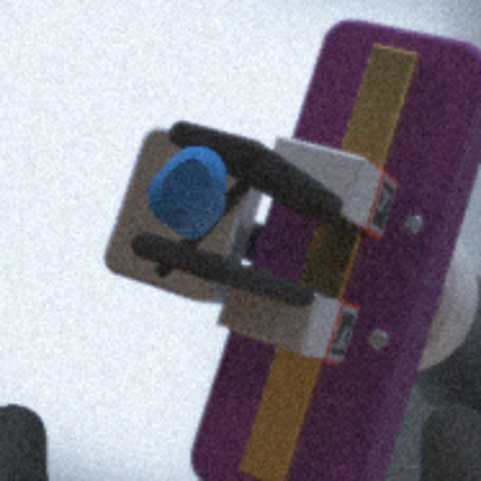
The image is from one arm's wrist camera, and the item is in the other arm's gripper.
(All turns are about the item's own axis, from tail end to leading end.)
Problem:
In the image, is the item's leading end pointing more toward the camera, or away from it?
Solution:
toward

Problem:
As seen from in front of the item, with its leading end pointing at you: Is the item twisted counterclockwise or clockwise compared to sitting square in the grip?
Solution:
clockwise

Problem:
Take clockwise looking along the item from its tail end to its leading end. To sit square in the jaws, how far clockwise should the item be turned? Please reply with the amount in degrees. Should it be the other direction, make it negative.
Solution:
26

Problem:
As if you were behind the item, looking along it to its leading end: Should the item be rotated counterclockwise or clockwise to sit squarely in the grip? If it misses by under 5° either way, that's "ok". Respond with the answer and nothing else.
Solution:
clockwise

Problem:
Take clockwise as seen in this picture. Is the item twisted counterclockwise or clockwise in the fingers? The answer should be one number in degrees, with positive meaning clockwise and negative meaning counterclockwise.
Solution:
26
